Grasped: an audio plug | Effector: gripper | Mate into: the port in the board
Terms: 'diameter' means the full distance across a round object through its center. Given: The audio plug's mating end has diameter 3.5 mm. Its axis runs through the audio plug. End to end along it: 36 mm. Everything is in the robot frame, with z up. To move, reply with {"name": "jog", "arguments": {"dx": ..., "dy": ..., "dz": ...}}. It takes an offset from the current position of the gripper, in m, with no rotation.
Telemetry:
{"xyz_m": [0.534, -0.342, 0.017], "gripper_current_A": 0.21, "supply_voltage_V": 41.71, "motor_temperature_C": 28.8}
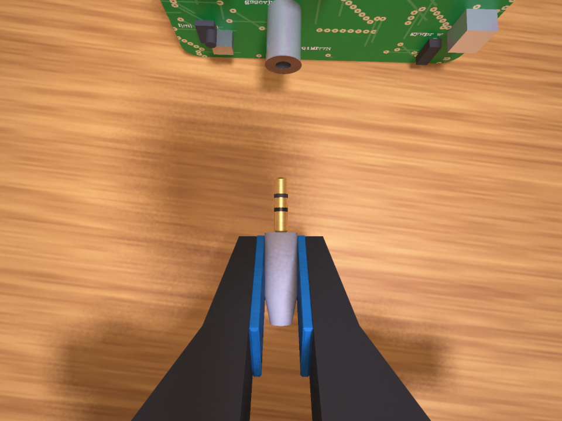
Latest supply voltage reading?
41.71 V
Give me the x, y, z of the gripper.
[0.534, -0.342, 0.017]
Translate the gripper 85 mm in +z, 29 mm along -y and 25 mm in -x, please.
{"name": "jog", "arguments": {"dx": -0.025, "dy": -0.029, "dz": 0.085}}
